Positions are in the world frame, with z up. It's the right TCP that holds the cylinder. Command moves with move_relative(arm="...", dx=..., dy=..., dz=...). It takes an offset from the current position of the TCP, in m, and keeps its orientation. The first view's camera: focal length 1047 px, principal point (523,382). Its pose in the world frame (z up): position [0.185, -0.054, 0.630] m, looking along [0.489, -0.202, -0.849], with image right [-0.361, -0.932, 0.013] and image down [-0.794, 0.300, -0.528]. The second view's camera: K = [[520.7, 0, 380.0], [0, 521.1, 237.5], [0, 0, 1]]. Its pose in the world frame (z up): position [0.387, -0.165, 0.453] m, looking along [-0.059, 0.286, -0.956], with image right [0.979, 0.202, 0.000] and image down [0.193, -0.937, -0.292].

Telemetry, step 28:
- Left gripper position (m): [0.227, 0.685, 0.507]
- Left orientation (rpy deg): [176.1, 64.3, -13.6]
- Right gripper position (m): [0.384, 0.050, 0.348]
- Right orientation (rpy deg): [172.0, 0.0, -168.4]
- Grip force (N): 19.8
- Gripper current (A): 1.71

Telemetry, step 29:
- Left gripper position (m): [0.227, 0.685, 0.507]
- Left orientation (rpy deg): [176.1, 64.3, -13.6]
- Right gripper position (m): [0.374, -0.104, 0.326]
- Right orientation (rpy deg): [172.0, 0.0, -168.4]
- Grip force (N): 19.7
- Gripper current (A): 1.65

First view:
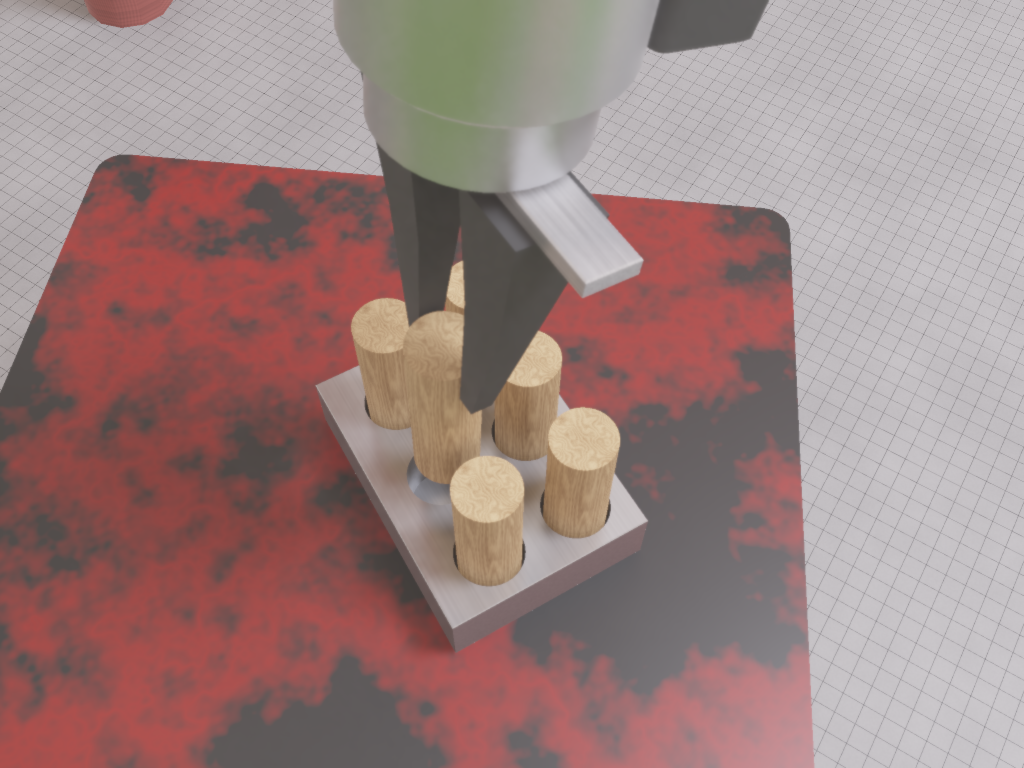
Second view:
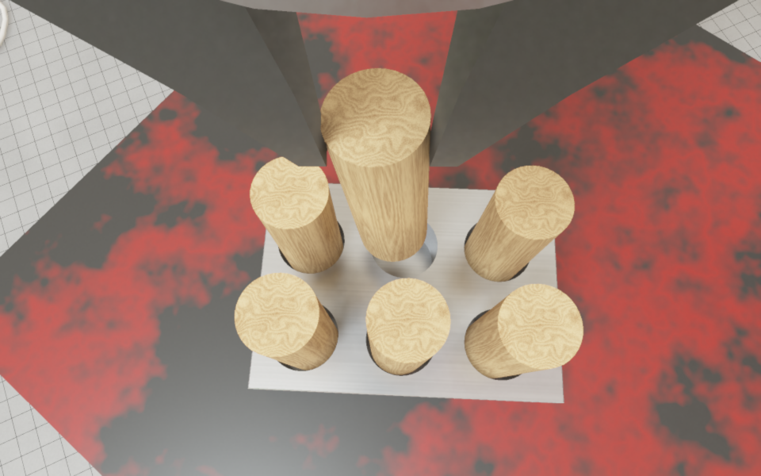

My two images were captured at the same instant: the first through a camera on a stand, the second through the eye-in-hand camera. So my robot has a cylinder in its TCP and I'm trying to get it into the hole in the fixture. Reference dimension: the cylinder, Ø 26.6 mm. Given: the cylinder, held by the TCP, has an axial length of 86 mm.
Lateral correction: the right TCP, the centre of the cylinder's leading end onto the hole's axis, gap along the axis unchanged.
move_relative(arm="right", dx=0.005, dy=0.002, dz=0.000)

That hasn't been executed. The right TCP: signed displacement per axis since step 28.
[-0.010, -0.154, -0.022]

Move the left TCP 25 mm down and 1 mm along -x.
move_relative(arm="left", dx=-0.001, dy=0.000, dz=-0.025)

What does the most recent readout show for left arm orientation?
[176.1, 64.3, -13.6]
